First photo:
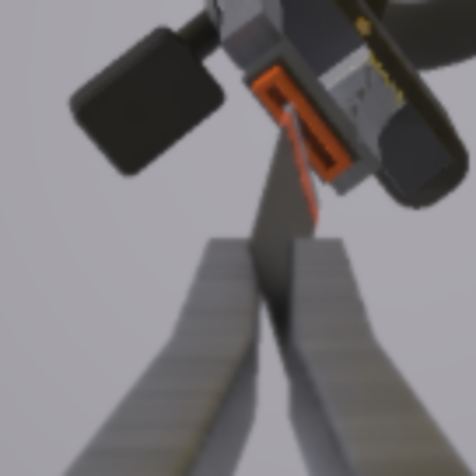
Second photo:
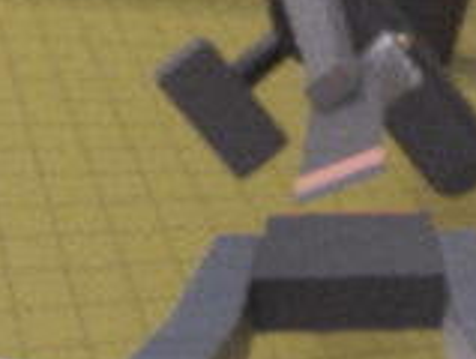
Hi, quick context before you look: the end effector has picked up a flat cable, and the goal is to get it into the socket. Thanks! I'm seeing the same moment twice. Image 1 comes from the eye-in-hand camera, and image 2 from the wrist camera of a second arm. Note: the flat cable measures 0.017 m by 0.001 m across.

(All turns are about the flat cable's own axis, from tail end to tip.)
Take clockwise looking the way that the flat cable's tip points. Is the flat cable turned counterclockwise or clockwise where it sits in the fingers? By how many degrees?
counterclockwise, 15°
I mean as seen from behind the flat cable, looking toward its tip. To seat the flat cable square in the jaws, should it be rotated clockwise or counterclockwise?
clockwise
